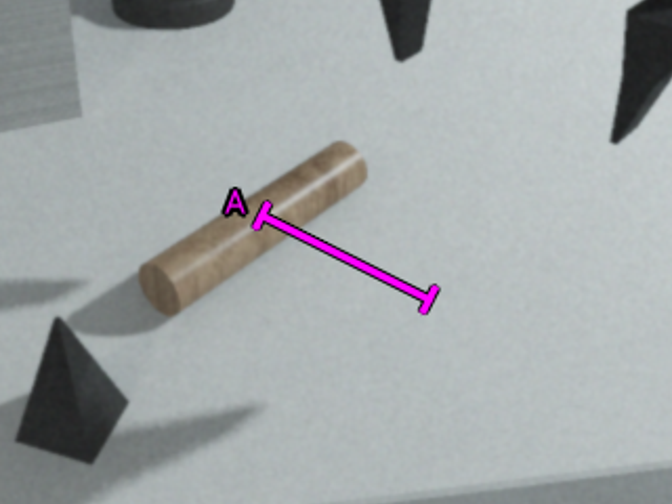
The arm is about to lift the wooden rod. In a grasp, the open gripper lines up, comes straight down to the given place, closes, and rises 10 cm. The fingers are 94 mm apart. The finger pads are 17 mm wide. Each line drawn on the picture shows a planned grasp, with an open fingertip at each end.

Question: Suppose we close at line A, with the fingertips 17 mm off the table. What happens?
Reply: A finger hits the wooden rod on the way in.
